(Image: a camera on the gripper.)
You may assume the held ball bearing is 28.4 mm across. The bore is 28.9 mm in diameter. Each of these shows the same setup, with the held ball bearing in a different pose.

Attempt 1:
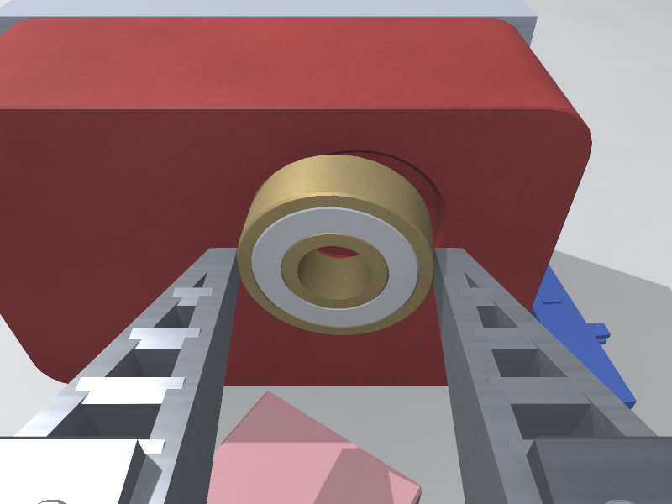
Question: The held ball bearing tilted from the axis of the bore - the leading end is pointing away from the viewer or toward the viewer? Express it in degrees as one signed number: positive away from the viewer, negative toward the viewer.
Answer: 0
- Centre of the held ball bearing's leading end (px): x=339, y=233
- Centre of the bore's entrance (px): x=354, y=229
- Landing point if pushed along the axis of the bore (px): x=338, y=214

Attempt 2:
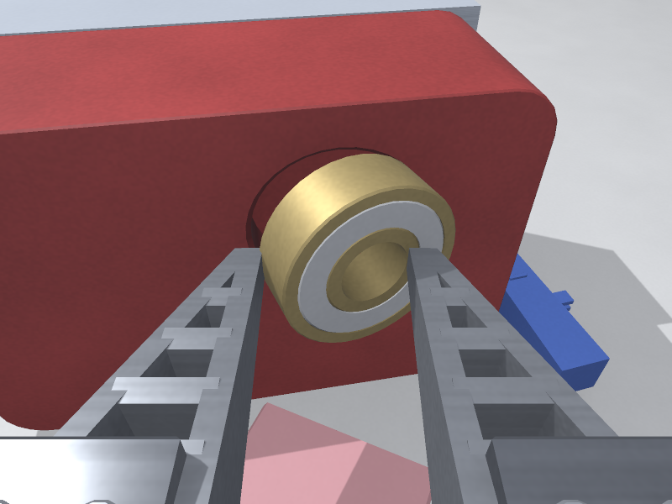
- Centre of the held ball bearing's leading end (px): x=345, y=236
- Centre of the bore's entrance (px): x=338, y=228
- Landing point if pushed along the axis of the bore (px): x=339, y=214

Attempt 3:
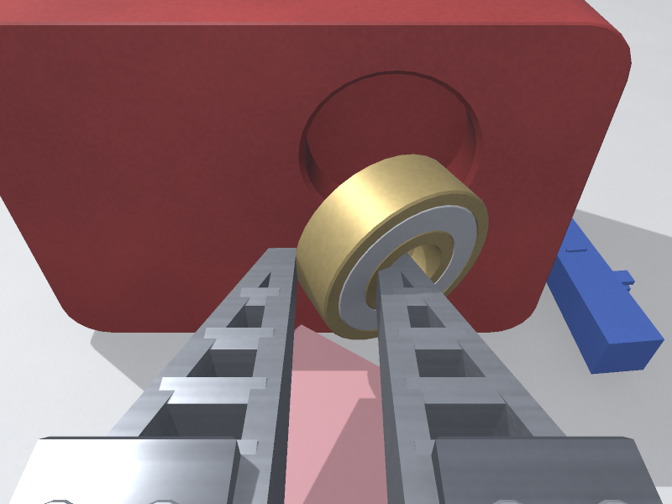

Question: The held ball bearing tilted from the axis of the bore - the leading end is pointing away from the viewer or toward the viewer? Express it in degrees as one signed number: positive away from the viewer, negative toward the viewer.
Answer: -9
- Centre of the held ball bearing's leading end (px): x=377, y=234
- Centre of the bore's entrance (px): x=389, y=159
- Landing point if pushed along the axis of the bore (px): x=372, y=182

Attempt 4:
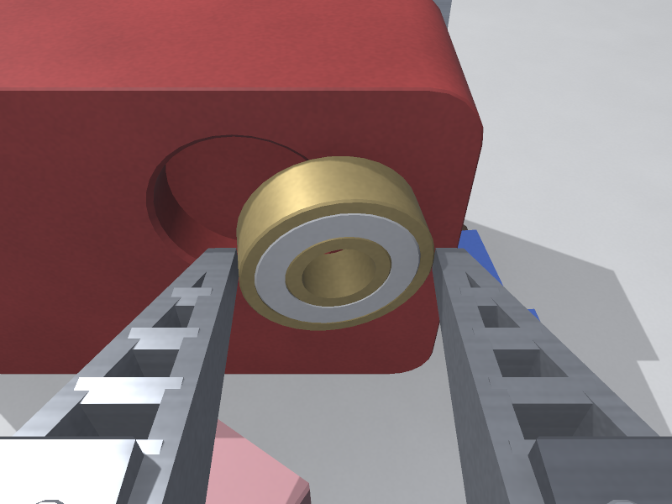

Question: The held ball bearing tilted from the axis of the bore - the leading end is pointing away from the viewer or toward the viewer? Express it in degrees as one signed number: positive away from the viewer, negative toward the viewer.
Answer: -1
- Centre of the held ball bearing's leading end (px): x=329, y=230
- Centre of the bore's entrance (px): x=245, y=218
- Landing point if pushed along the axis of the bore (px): x=329, y=219

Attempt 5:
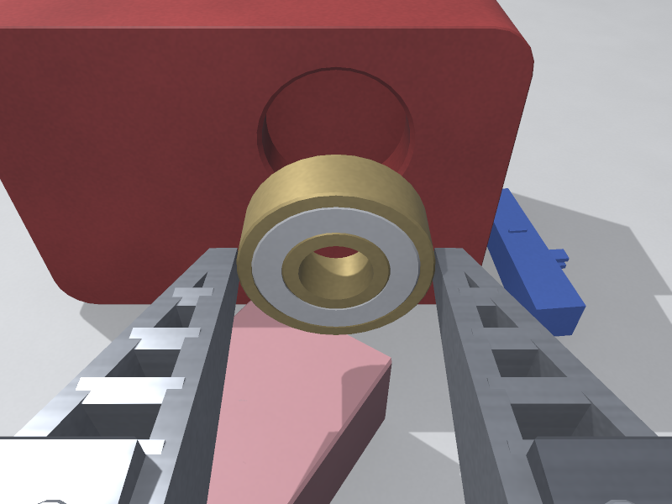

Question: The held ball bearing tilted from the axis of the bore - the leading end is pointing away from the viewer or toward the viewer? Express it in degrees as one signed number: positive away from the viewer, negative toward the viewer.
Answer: 0
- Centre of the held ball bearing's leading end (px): x=335, y=233
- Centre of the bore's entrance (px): x=335, y=144
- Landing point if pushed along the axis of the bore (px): x=335, y=144

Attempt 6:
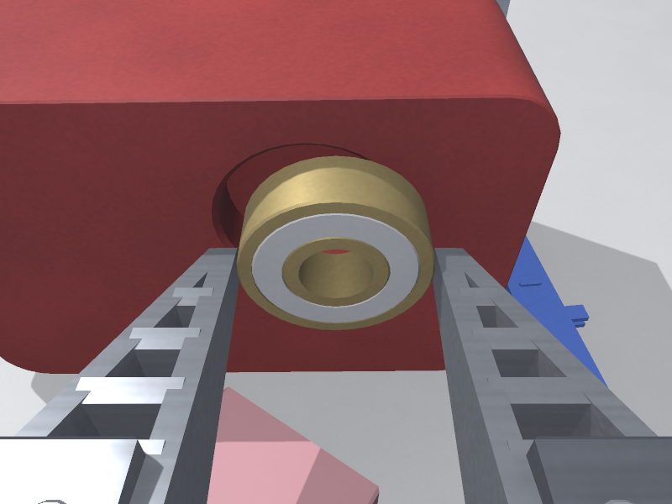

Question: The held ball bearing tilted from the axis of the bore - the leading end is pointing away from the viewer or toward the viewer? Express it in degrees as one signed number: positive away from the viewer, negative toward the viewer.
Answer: 1
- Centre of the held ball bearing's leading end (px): x=335, y=230
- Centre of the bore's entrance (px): x=310, y=223
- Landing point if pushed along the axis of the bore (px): x=335, y=223

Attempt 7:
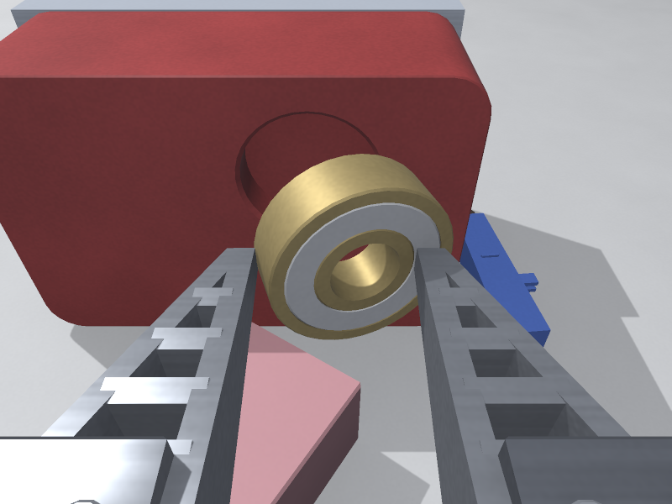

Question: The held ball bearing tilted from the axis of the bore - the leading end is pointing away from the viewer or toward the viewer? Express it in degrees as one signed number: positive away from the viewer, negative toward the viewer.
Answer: 1
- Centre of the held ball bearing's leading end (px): x=343, y=235
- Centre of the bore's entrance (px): x=309, y=180
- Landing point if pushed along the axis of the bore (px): x=342, y=144
